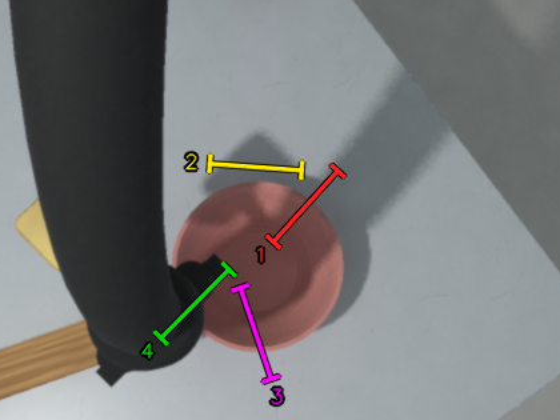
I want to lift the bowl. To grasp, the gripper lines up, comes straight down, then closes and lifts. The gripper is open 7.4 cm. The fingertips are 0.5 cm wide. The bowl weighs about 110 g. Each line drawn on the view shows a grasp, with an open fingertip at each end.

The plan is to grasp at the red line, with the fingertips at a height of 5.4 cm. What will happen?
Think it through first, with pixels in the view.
Open fingertips: [273, 241] and [337, 170]
Way in: clear.
Between the pads: nothing. They close 0.4 cm short of it.
Answer: The fingers miss it, and close on air.
